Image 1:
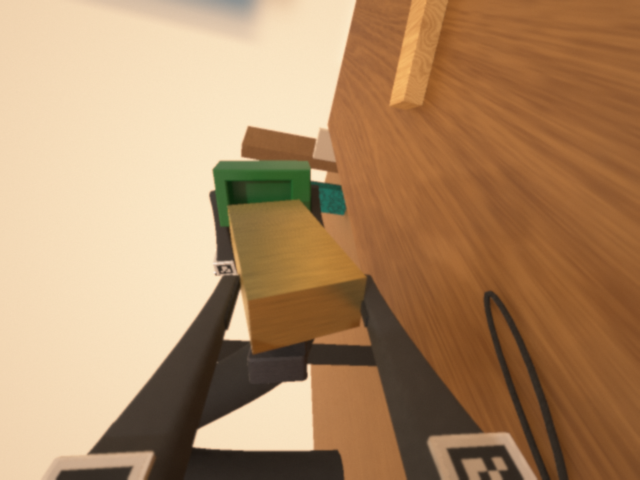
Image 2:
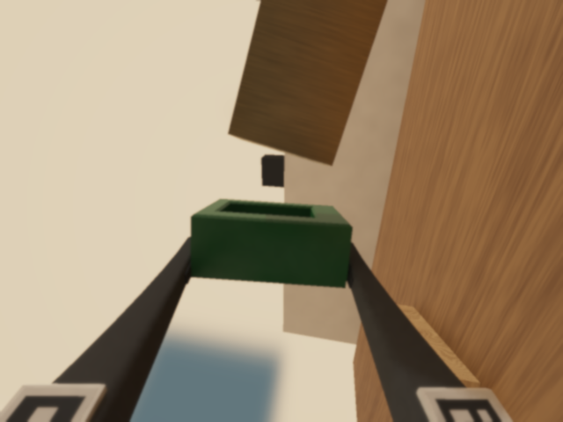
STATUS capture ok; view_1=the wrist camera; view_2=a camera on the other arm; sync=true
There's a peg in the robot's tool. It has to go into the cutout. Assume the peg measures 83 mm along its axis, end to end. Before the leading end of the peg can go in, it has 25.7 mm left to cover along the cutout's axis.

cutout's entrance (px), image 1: (260, 198)
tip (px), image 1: (265, 221)
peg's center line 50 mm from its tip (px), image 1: (286, 265)
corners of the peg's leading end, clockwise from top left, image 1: (227, 205), (299, 199), (298, 234), (231, 243)
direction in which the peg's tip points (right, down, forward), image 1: [-0.35, -0.43, 0.83]
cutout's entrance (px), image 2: (268, 208)
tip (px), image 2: (281, 151)
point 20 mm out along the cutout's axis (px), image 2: (271, 164)
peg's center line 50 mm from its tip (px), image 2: (318, 22)
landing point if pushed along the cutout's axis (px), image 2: (277, 211)
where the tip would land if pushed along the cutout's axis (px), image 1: (267, 205)
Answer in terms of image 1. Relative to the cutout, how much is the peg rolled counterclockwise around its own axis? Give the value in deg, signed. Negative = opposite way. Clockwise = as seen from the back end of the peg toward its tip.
-0.7
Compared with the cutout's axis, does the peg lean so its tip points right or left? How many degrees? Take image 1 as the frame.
left, 12.8°
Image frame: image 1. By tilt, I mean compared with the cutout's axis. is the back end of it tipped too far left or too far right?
right
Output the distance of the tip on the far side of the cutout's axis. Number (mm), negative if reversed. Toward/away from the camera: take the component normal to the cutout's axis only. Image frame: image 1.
3.9
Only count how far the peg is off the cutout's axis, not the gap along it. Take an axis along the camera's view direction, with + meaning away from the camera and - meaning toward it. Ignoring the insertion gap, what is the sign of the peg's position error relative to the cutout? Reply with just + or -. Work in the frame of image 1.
+
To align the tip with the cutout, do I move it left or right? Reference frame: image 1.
left
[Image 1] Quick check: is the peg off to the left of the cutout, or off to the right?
It's off to the right.
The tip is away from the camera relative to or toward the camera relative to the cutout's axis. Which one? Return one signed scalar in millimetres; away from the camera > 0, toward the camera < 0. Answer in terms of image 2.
-5.0
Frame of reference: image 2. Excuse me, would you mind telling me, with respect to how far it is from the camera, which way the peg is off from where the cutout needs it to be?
Too near the camera
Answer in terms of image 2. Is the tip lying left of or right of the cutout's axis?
right
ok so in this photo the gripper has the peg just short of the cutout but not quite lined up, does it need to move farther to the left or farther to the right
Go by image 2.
farther to the left
